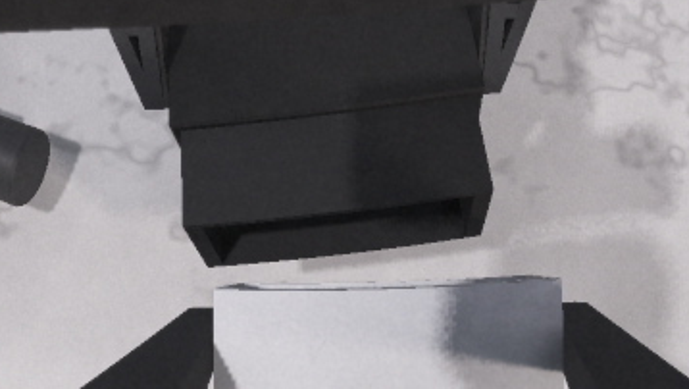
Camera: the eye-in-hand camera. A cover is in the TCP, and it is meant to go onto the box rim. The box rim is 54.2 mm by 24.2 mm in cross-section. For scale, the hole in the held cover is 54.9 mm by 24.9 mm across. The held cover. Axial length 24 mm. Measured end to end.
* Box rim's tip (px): (341, 234)
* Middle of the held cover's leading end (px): (386, 284)
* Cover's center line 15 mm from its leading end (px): (387, 365)
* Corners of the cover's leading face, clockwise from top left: (213, 288), (238, 283), (531, 274), (561, 277)
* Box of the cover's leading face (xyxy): [213, 274, 561, 288]
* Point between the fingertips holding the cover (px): (387, 318)
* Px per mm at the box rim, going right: 5.5
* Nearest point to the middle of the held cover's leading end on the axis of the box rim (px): (347, 287)
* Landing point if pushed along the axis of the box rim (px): (379, 231)

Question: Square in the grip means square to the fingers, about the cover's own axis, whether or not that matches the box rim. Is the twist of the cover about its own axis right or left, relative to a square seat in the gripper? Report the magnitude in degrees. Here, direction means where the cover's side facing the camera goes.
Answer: Right, 1 degree

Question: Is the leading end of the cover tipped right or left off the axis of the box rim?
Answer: Right

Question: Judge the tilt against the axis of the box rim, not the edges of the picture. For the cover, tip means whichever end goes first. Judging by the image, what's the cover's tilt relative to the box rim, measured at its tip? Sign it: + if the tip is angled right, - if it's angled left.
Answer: 6°

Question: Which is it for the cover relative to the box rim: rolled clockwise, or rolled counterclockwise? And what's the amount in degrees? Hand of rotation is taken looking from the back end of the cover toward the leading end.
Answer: 0 degrees

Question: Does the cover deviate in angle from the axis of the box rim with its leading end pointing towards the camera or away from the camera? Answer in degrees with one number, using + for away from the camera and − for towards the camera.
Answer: -18

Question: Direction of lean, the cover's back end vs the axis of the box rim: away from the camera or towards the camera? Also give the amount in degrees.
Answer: Away, 18 degrees
